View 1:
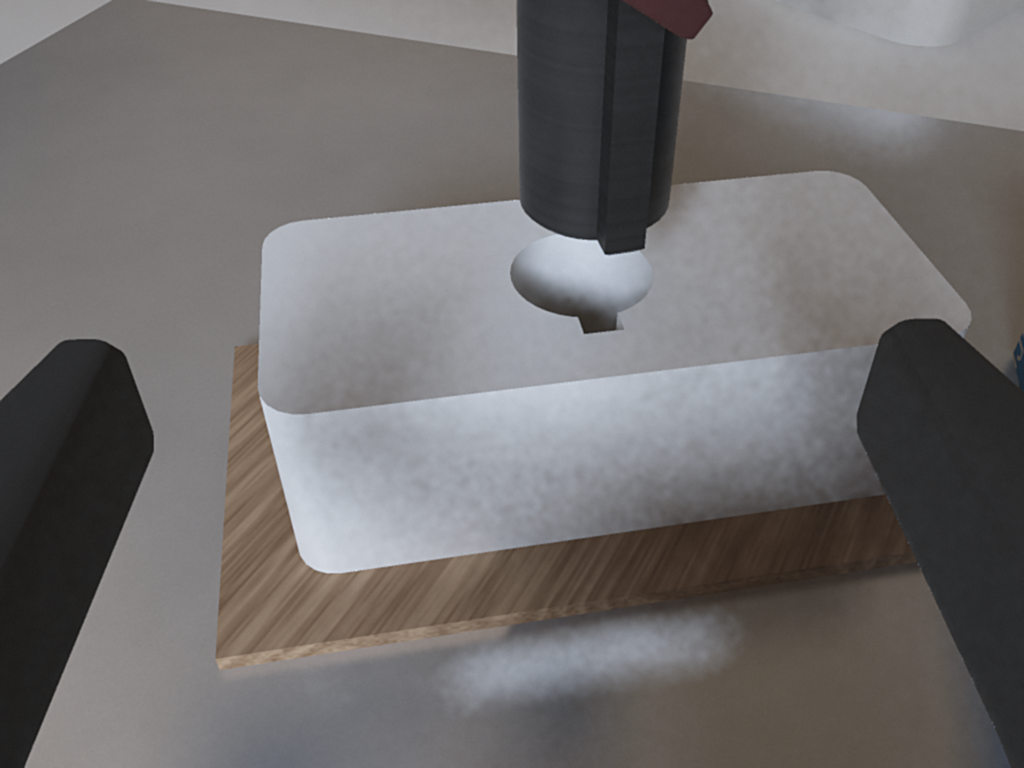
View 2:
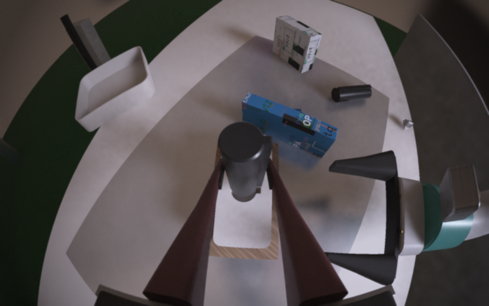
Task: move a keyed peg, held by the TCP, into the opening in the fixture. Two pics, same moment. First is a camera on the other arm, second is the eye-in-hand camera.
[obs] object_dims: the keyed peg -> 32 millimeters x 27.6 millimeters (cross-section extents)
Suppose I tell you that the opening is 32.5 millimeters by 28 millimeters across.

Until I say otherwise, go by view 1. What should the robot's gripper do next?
Twist the keyed peg 3° clockwise, as seen from its back end. Shift the keyed peg 1.6 mm left and 0.9 mm towards the camera. Then slide it straight in.

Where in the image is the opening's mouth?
[581, 272]

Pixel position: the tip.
[593, 202]

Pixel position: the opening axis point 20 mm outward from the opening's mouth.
[586, 183]

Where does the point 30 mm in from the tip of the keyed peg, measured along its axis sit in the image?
[601, 44]

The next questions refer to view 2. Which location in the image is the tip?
[243, 183]

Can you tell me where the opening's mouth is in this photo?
[243, 189]

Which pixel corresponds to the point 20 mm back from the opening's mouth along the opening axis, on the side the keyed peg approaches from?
[243, 183]

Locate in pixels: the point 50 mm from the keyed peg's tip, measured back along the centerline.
[242, 164]

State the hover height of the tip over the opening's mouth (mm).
15.5 mm

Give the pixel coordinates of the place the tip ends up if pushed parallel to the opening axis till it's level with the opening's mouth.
[243, 187]

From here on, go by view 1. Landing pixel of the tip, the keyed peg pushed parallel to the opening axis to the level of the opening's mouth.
[589, 270]
